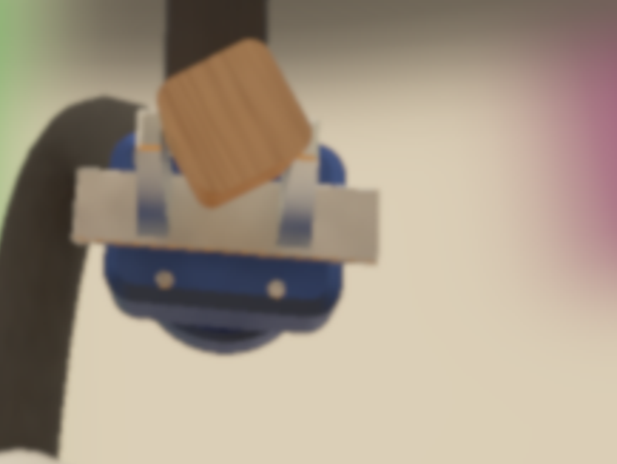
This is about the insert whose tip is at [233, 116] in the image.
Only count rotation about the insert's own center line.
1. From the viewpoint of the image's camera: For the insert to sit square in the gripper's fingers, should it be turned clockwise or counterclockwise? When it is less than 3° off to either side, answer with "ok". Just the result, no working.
Clockwise
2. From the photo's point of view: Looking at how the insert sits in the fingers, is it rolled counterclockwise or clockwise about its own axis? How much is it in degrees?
Counterclockwise, 31°
